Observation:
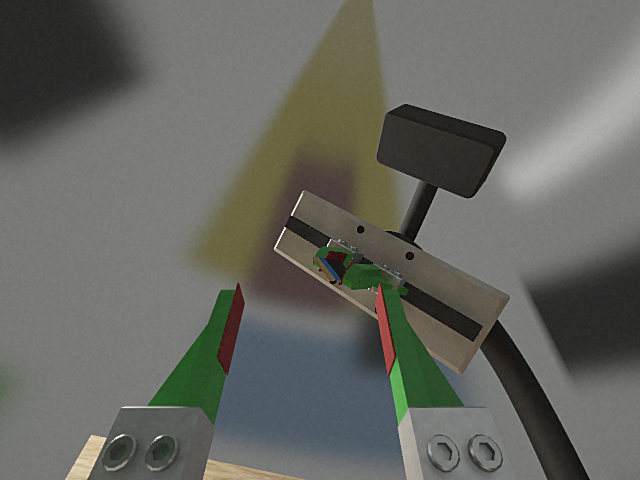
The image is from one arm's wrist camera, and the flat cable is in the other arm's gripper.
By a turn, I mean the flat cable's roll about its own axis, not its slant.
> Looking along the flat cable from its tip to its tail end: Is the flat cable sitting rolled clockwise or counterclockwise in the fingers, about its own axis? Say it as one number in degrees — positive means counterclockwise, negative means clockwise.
-19
